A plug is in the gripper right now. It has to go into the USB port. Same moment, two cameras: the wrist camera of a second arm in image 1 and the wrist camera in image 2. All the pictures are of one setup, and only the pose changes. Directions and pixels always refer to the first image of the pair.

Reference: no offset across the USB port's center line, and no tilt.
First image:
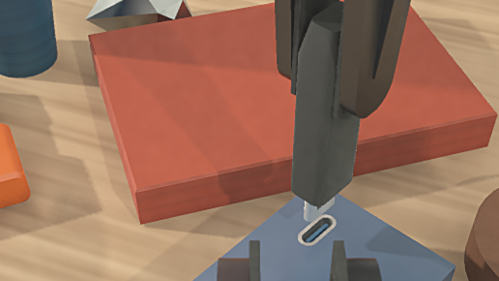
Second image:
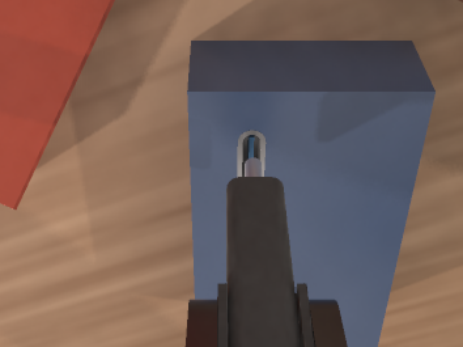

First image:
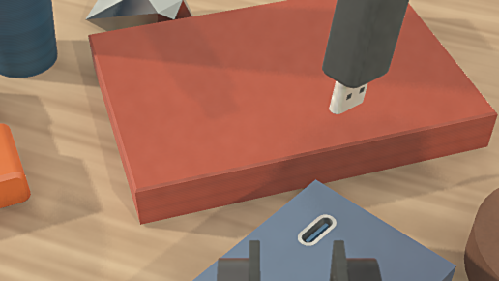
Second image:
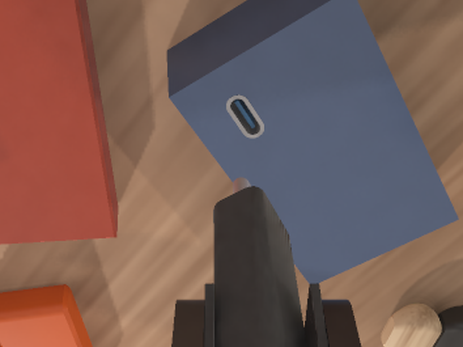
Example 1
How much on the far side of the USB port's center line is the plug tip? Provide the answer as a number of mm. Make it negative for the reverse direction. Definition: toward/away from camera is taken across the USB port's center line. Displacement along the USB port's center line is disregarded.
3.9
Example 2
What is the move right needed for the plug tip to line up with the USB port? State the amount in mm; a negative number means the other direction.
-2.9
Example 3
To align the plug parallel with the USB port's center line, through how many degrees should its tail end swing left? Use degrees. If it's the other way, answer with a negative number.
7
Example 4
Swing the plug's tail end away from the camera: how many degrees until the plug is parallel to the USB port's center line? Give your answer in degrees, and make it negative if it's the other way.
-7
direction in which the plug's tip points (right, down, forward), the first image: [-0.14, 0.71, 0.69]

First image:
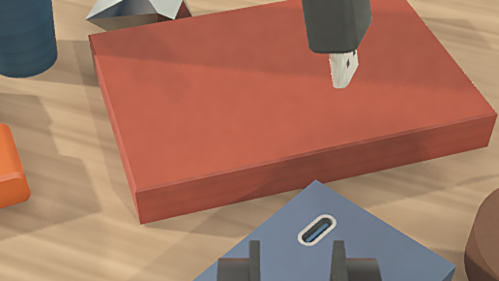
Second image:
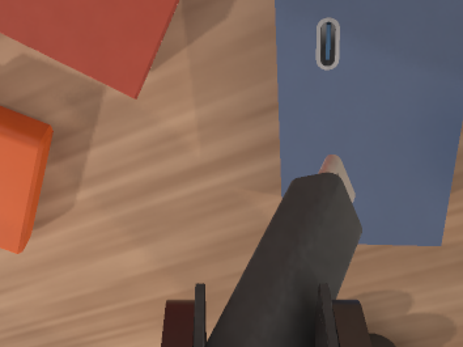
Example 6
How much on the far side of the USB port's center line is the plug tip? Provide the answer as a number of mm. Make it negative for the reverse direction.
-2.8
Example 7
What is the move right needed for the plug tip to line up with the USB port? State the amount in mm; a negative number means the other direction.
-2.2
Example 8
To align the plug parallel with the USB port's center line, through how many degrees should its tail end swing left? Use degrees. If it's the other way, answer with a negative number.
-12
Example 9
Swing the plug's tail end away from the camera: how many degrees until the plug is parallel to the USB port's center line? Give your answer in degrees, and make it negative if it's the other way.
-7
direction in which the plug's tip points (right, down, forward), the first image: [0.19, 0.73, 0.65]

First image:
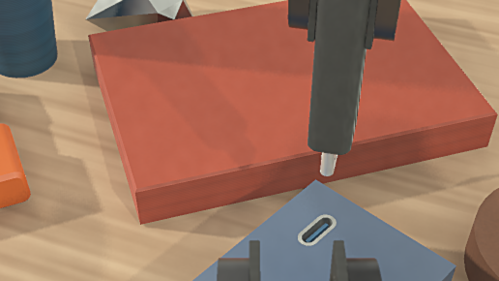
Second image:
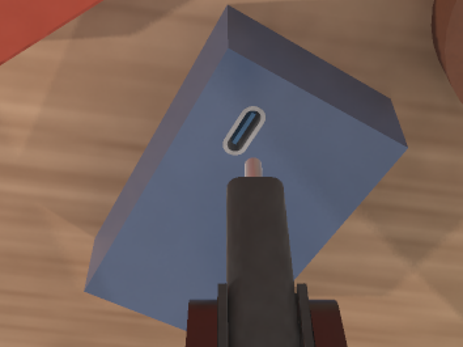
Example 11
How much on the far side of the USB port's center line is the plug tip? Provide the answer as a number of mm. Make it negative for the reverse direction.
1.8
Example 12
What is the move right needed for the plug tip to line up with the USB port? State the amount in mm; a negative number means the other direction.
-1.0
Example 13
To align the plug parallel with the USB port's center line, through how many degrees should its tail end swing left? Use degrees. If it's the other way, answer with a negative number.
0
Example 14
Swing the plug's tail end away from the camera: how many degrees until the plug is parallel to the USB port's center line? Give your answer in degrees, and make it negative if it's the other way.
0
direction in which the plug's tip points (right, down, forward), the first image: [0.00, 0.64, 0.77]
